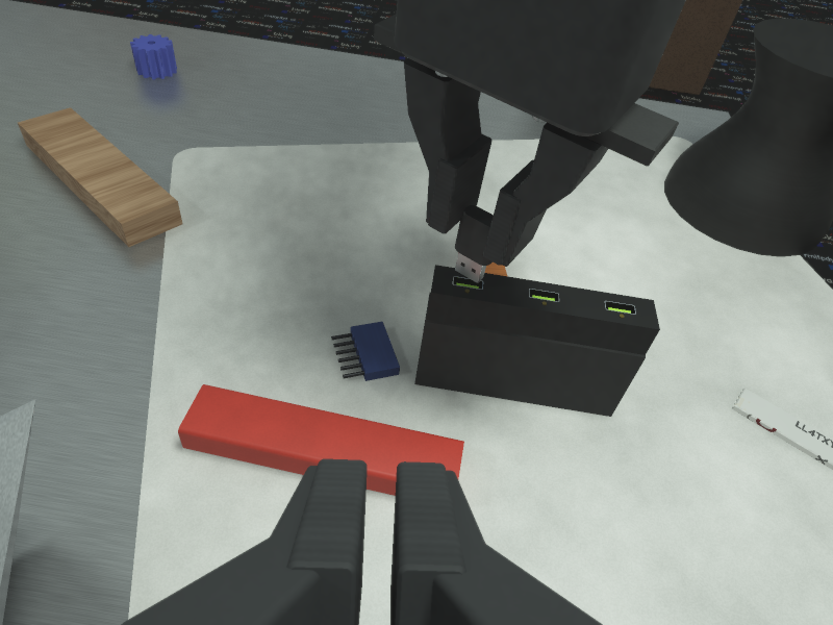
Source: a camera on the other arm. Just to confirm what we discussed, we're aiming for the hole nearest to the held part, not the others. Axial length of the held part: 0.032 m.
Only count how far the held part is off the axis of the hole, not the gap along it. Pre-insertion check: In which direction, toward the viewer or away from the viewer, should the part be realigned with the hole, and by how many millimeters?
Toward the viewer, 1.5 mm
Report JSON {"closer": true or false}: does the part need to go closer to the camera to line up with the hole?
{"closer": true}
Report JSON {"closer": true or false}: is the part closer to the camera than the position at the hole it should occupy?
{"closer": false}
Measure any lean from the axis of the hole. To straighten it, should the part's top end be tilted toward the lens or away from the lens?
Away from the lens, 3.4 degrees.
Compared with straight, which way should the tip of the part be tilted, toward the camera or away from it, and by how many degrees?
Toward the camera, 3.4°
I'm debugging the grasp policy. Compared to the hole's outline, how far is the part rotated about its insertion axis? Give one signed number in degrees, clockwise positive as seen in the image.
28.0°
